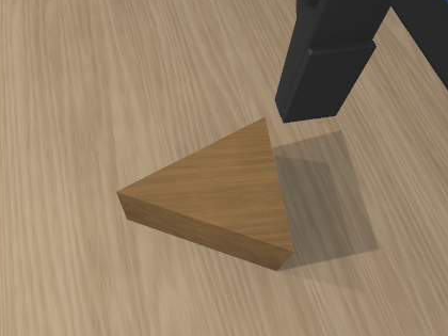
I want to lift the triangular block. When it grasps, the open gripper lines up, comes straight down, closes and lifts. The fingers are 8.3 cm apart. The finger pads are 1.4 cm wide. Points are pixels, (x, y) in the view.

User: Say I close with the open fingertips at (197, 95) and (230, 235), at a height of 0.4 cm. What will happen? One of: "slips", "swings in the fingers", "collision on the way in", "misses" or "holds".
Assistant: collision on the way in
